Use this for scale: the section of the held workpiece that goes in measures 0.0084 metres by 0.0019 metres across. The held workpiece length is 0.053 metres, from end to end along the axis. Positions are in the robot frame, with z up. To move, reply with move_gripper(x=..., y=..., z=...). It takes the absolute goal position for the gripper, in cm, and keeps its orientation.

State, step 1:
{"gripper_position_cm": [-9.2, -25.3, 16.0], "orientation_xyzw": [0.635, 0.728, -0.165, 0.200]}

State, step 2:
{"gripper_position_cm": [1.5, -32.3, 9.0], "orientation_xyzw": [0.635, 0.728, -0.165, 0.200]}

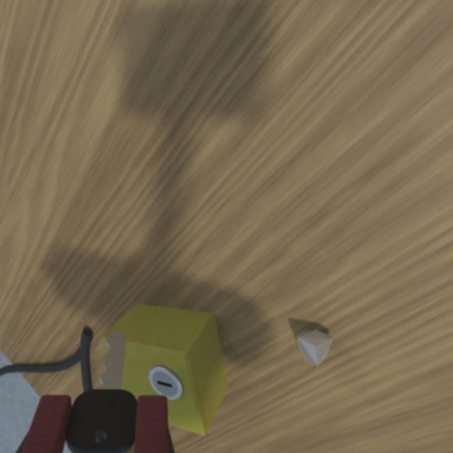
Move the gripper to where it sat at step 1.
move_gripper(x=-9.2, y=-25.3, z=16.0)

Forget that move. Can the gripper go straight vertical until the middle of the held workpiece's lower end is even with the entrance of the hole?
move_gripper(x=1.5, y=-32.3, z=7.2)

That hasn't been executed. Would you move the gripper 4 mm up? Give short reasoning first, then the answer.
Now at [1.5, -32.3, 9.0]
Move by [0.0, 0.0, 0.4]
x: 1.5 + 0.0 = 1.5
y: -32.3 + 0.0 = -32.3
z: 9.0 + 0.4 = 9.4
Answer: move_gripper(x=1.5, y=-32.3, z=9.4)
